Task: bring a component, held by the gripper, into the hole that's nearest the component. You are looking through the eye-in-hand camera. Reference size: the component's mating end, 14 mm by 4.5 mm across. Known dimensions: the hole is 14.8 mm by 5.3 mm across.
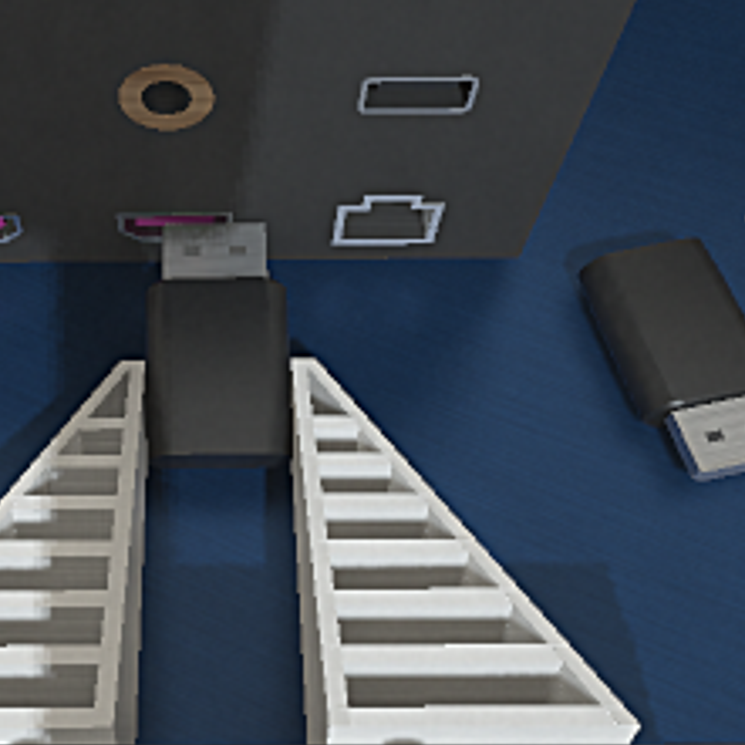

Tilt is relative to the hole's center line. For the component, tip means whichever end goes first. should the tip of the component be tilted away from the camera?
yes
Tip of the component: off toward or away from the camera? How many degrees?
Toward, 8°
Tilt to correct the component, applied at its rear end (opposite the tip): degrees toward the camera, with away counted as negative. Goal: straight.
8°
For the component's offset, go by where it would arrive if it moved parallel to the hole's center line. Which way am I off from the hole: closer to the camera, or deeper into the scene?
Closer to the camera.
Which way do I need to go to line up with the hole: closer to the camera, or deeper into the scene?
Deeper into the scene.
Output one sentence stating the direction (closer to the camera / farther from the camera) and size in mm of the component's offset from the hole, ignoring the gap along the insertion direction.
The component is 1.5 mm closer to the camera.
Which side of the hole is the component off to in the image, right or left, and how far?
Right, 5.6 mm
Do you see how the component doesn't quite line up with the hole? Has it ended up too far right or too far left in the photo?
It's ended up too far right.
